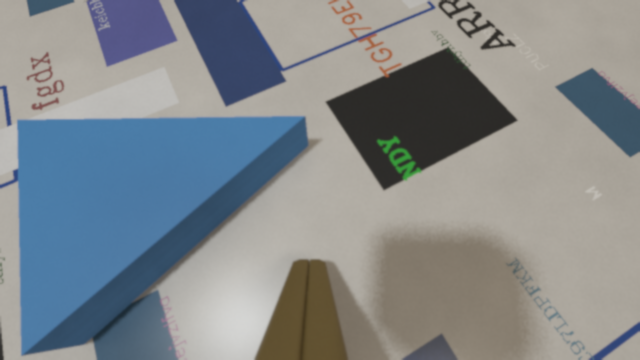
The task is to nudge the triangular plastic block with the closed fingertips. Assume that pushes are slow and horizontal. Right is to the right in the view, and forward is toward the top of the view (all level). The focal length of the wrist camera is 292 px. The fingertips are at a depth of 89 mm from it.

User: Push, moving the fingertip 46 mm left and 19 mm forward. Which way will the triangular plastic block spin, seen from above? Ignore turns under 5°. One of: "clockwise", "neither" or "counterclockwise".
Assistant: neither

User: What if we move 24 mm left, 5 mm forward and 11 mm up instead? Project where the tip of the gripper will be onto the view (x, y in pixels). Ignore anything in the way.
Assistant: (222, 242)

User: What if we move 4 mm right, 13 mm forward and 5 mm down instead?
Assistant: (321, 227)

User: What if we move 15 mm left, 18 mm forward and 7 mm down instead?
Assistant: (269, 213)

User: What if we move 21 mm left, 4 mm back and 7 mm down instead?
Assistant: (246, 281)
